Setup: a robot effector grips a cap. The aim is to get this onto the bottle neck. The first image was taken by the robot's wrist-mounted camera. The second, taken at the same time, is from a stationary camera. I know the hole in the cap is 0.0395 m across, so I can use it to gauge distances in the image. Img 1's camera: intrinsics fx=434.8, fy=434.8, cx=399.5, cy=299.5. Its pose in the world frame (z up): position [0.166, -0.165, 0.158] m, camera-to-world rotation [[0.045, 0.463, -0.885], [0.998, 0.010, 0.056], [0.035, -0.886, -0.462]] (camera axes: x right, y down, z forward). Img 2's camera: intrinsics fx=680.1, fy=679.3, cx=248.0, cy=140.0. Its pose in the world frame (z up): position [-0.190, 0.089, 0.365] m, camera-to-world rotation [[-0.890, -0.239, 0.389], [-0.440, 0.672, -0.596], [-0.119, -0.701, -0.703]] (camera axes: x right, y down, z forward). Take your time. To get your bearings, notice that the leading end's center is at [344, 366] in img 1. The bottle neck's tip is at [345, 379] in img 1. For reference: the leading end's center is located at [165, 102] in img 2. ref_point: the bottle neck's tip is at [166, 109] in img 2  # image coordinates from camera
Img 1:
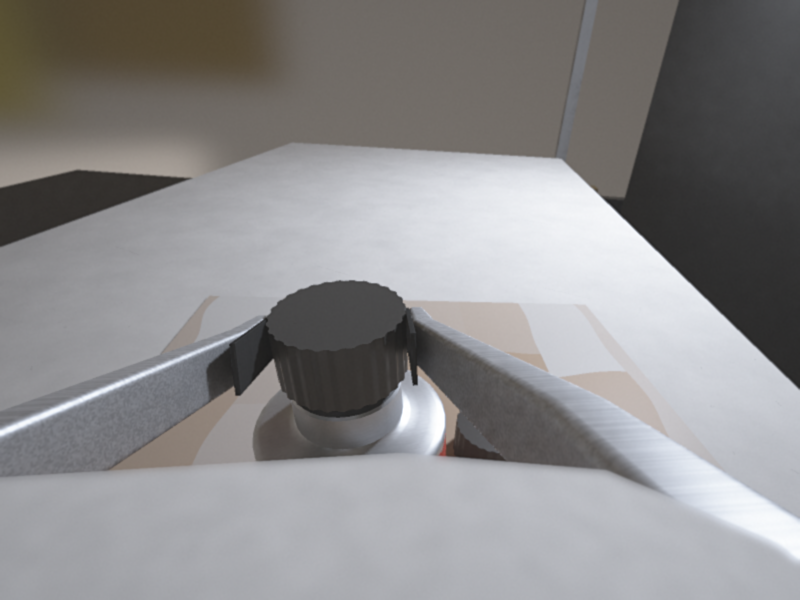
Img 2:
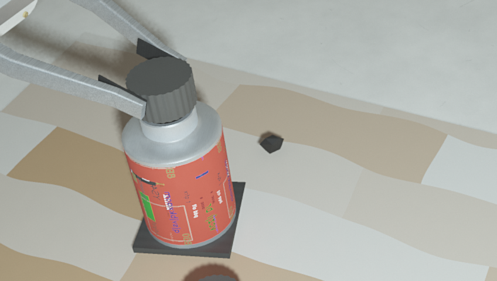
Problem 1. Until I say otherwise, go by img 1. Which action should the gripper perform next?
It's lined up and straight, so push it straight on.
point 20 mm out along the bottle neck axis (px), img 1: [339, 331]
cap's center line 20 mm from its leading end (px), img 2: [159, 78]
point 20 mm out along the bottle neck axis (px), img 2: [160, 85]
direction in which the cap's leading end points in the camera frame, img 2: [0.11, 0.76, 0.65]
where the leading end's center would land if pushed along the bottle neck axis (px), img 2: [166, 109]
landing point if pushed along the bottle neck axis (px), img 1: [345, 379]
